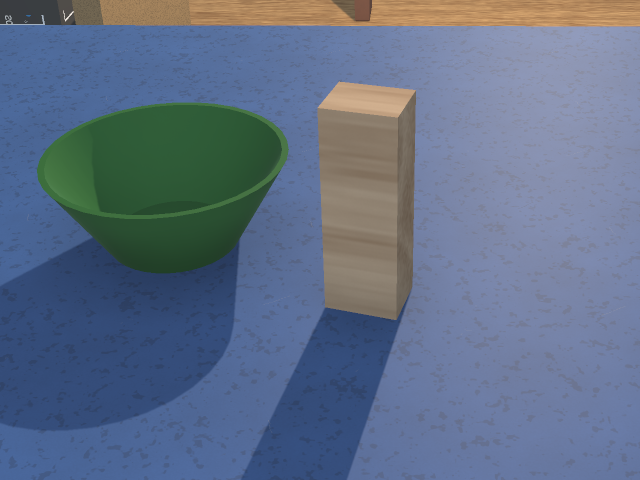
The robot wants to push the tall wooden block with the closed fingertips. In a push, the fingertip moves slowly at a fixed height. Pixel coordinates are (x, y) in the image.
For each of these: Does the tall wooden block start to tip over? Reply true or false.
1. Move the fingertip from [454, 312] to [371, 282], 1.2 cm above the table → false
